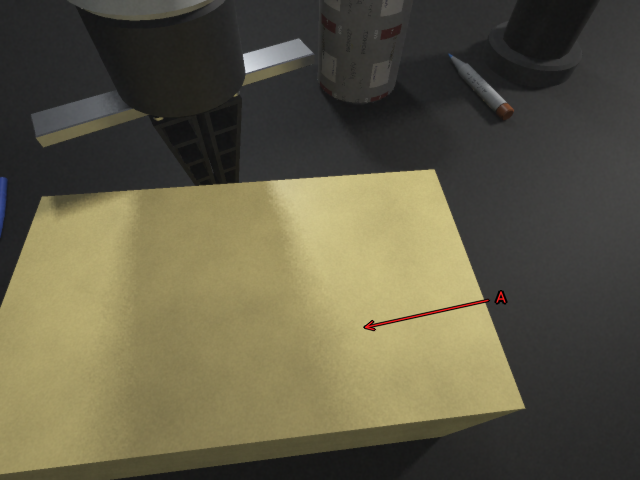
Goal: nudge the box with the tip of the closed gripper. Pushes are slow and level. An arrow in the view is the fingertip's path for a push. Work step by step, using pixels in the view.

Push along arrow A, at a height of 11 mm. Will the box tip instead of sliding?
Center of mass: (260, 327)
Path: (488, 300) to (365, 327)
The push is 11 mm up, and the edge of the base is 89 mm past the center of mass.
Tipping takes table friction over about 8.1, and most tables have less.
Answer: No.
